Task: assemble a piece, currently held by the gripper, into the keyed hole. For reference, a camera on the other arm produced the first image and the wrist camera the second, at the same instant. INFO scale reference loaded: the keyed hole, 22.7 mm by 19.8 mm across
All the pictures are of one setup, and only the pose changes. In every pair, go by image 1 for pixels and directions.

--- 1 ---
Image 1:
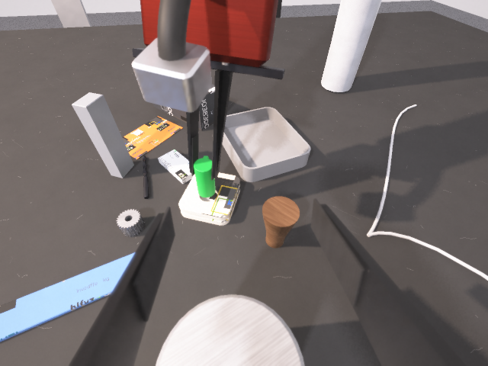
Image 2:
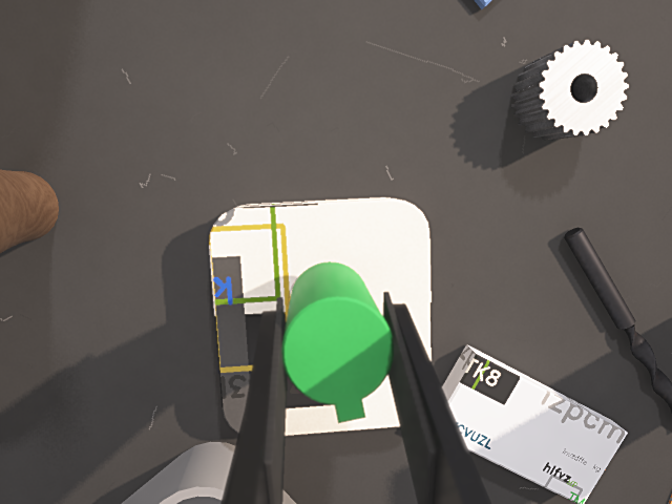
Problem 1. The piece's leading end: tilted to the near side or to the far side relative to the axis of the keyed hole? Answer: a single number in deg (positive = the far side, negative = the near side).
1.1

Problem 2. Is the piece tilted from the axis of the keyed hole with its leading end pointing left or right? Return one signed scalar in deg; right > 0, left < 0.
-1.2

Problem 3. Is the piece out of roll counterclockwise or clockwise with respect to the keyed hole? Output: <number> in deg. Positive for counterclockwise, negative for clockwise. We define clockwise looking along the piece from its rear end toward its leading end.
8.5

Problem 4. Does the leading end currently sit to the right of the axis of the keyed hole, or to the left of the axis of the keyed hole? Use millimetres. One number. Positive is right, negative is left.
-1.2

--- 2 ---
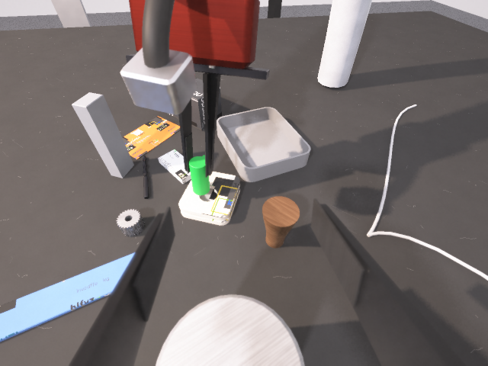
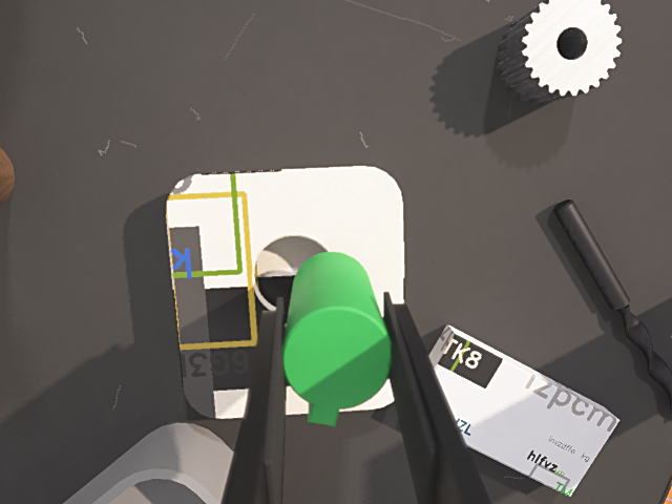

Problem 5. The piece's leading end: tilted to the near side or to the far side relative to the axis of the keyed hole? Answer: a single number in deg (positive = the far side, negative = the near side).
-3.4

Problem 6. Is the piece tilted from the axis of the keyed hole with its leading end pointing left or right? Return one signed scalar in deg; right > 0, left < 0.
-2.7

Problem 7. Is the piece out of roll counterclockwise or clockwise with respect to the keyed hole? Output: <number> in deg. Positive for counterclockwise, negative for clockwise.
-15.4

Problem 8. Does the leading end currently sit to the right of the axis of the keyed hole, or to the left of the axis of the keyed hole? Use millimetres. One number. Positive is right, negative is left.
-6.6

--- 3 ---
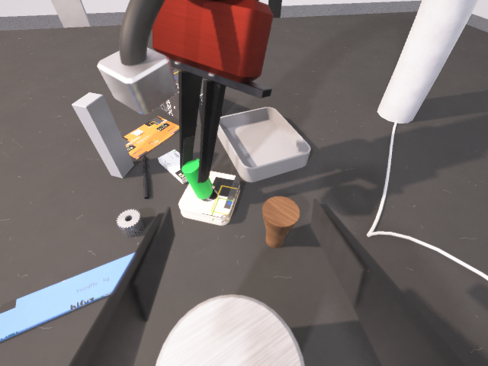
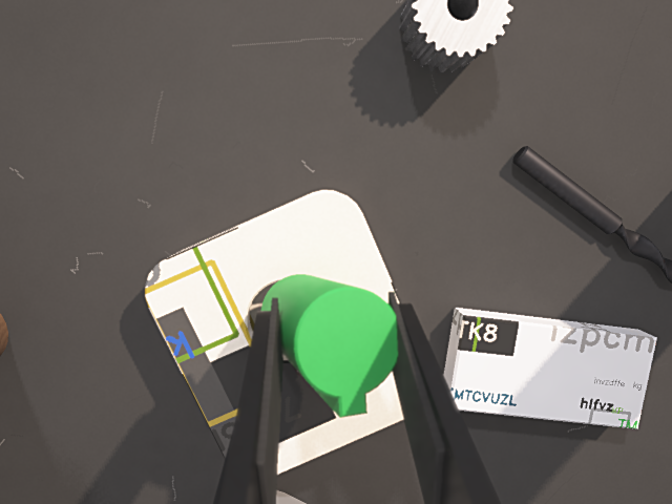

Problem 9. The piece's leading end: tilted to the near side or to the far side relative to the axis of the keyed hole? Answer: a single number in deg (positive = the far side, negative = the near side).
-6.3

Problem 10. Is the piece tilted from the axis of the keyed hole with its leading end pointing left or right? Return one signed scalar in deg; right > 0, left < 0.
13.4

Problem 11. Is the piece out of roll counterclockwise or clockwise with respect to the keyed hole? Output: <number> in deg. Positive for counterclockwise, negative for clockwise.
-21.0

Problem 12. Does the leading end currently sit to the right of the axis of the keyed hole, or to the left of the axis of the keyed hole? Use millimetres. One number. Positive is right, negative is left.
-3.9

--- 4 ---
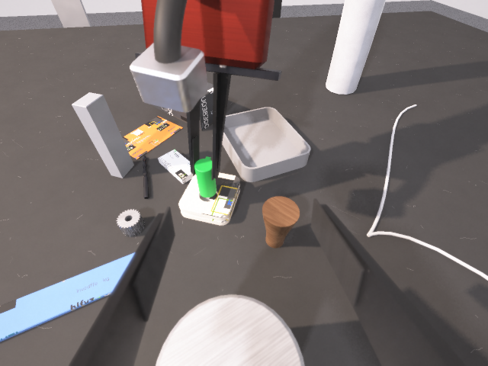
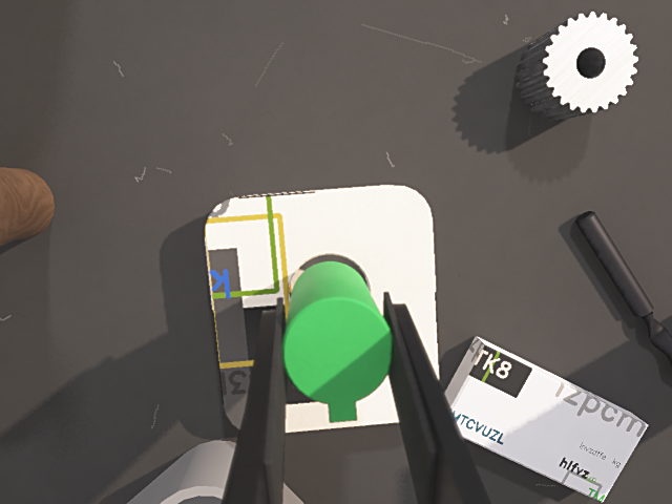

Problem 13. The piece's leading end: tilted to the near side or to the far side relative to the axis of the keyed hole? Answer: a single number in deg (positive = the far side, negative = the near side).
0.0

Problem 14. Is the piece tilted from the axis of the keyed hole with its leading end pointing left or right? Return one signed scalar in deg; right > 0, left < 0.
-0.1

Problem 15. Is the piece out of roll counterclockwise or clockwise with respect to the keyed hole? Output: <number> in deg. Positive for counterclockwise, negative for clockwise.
0.0

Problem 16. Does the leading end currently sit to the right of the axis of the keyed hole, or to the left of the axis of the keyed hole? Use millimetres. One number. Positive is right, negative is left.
0.0
